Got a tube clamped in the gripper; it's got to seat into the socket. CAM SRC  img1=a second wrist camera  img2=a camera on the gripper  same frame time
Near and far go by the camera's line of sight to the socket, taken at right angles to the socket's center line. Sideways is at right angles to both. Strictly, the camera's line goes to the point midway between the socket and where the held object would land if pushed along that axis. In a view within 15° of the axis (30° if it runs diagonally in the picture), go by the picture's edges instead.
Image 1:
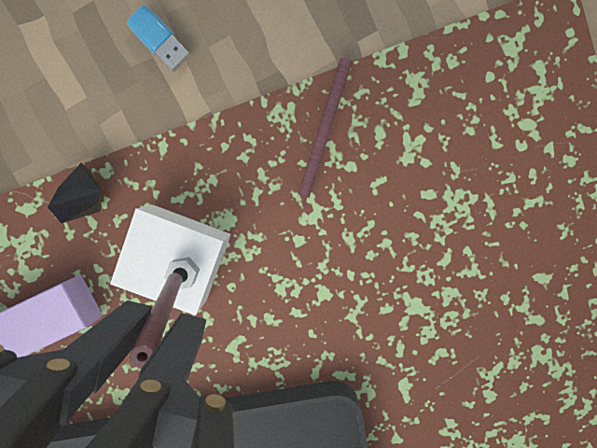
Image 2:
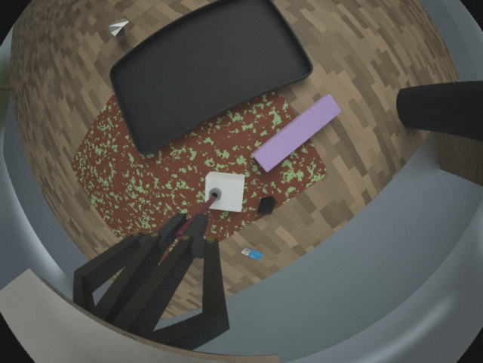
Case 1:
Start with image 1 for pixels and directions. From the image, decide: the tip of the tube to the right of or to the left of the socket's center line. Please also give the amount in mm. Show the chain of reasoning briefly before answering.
Tip at (174, 280), socket at (180, 275)
Gap along the axis ≈ 8.9 mm
Pushed straight in, it lands at (180, 275)
Its miss has a component of 0.2 px to the right
Scale that way ≈ 2.18 px/mm
Offset = 0.2 / 2.18 = 0.1 mm
=> 0.1 mm right
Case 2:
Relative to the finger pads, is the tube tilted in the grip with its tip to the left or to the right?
Left
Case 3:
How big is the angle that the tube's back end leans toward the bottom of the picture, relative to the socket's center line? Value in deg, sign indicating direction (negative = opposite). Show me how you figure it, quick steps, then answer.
Tip at (174, 280)
50 mm back along its center line: (155, 325)
If it were straight, that would be at (129, 319)
The difference has a component of 7.0 px toward the bottom of the picture
At about 3.02 px/mm, that's 7.0 / 3.02 = 2.3 mm
Its back end leans asin(2.3 / 50) = 3° that way, so its tip points toward the top of the picture
=> 3
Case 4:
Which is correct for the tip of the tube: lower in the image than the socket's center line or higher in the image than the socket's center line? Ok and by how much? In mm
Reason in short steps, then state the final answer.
Tip at (174, 280), socket at (180, 275)
Gap along the axis ≈ 8.9 mm
Pushed straight in, it lands at (180, 275)
Its miss has a component of 0.1 px toward the top of the picture
Scale that way ≈ 2.13 px/mm
Offset = 0.1 / 2.13 = 0.0 mm
=> 0.0 mm
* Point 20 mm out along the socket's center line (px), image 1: (166, 286)
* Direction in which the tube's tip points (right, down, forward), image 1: [-0.17, -0.16, 0.97]
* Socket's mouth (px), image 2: (214, 195)
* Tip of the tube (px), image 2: (212, 198)
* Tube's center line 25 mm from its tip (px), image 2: (203, 208)
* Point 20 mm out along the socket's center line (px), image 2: (211, 203)
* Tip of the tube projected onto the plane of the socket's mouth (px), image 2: (214, 195)
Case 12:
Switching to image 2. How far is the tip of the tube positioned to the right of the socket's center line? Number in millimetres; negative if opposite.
-0.1
